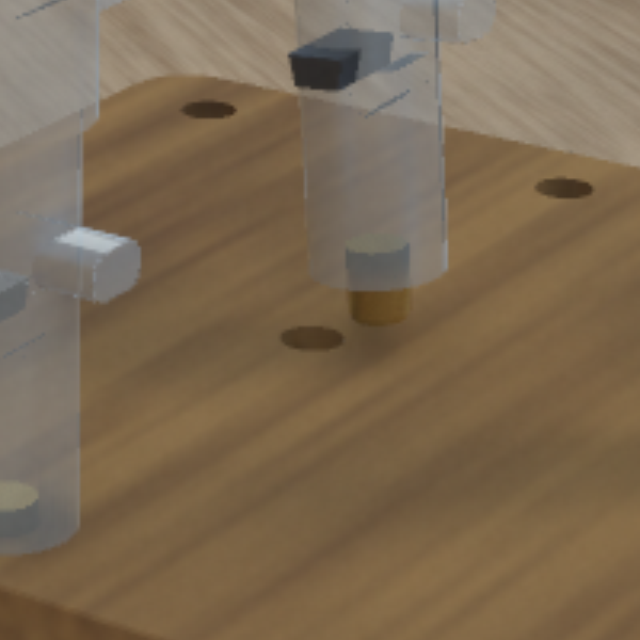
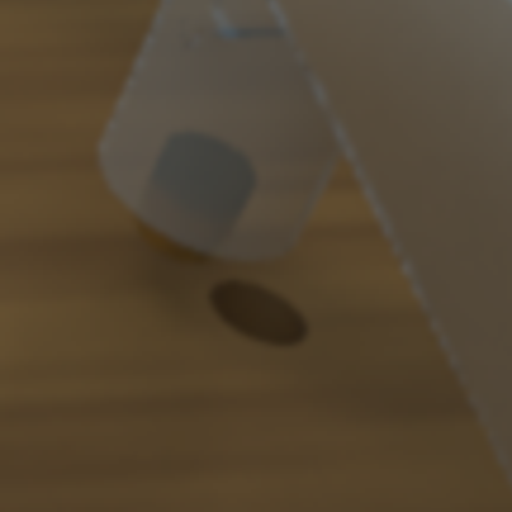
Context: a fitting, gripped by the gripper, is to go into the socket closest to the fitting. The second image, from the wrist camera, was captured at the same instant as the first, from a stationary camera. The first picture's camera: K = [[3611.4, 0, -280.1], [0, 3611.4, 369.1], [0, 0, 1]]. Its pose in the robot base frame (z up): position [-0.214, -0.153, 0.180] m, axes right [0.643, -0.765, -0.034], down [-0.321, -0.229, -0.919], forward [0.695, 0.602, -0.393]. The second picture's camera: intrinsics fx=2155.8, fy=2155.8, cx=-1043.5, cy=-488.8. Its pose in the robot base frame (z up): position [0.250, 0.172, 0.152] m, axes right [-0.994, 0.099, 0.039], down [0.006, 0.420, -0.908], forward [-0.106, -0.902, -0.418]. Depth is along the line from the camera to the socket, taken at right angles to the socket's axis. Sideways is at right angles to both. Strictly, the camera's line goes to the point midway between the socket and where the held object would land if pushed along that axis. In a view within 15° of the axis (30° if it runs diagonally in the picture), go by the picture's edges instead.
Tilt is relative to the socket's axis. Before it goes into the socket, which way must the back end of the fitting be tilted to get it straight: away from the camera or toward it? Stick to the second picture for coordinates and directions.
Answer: The back end must be tilted 3° away from the camera.

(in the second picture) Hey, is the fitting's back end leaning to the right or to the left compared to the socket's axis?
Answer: Right

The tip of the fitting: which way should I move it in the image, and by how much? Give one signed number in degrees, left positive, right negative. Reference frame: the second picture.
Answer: -4°

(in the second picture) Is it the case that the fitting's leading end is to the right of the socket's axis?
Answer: No

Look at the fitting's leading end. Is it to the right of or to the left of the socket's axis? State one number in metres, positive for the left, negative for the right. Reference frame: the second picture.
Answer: 0.0075
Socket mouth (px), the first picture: (312, 338)
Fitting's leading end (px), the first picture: (380, 316)
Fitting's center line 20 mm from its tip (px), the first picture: (372, 150)
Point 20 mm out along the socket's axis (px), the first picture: (317, 175)
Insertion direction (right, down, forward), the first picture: [0.03, 0.92, 0.39]
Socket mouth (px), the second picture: (258, 312)
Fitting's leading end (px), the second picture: (175, 235)
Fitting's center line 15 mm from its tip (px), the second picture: (235, 110)
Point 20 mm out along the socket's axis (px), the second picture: (329, 128)
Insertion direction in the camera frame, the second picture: [-0.04, 0.91, 0.42]
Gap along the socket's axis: 0.0028 m
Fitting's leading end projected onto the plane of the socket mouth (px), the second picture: (166, 260)
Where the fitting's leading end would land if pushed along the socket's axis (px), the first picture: (379, 339)

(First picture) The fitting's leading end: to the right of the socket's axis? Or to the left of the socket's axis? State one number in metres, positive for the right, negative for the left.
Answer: 0.0076

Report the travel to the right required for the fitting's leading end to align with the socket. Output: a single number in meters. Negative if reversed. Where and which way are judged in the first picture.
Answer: -0.0076
